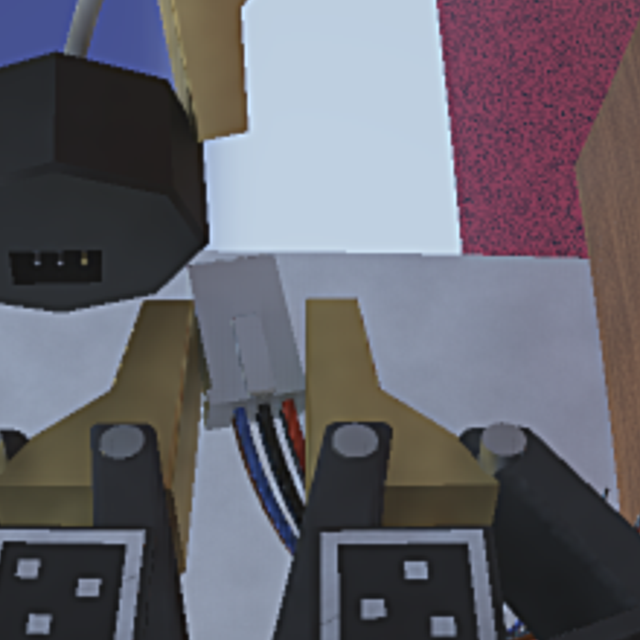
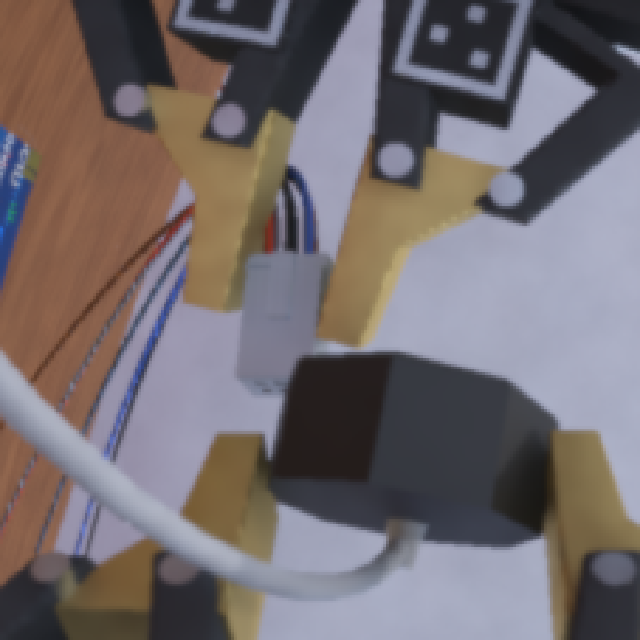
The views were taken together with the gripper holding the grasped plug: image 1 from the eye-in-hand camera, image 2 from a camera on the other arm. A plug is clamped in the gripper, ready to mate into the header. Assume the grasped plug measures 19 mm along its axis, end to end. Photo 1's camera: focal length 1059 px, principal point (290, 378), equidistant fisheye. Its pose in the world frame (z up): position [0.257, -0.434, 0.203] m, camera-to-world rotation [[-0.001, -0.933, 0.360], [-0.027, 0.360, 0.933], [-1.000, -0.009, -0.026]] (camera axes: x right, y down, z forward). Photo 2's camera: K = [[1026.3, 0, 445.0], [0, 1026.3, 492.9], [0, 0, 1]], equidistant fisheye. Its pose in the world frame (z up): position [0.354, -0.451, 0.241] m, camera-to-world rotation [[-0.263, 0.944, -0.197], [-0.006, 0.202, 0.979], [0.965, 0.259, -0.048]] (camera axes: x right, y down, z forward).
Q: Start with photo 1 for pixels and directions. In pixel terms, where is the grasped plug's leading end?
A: (227, 273)
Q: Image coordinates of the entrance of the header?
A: (56, 267)
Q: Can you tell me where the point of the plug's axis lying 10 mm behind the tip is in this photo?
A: (243, 344)
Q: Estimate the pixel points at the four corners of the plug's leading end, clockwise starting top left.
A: (186, 263), (273, 252), (266, 283), (183, 294)
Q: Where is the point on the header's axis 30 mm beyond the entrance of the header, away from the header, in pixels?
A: (60, 501)
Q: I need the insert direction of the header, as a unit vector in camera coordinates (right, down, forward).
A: [-0.10, -0.93, 0.36]
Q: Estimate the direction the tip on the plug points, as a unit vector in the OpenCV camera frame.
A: [-0.22, -0.91, 0.34]
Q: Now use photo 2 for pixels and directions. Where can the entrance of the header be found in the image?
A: (427, 408)
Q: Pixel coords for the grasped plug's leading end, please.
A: (280, 387)
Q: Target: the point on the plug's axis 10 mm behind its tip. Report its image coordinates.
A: (286, 321)
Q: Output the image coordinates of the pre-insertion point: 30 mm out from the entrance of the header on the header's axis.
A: (463, 214)
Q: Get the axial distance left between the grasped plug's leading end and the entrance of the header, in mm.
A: 0.8
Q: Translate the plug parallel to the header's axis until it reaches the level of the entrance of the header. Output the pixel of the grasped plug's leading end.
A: (279, 392)
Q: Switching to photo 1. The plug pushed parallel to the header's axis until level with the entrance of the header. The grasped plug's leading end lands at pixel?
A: (227, 268)
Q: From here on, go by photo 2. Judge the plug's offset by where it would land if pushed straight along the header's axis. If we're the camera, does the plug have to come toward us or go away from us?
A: toward us
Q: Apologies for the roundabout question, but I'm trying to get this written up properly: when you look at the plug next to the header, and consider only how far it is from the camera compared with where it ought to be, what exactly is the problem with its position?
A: It's too far from the camera
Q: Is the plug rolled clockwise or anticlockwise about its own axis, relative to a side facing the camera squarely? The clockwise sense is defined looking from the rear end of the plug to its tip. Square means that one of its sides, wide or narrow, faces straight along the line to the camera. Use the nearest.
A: Clockwise
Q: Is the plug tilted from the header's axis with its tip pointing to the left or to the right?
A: Right
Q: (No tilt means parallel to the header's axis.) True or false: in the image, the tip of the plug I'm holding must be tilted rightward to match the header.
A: False
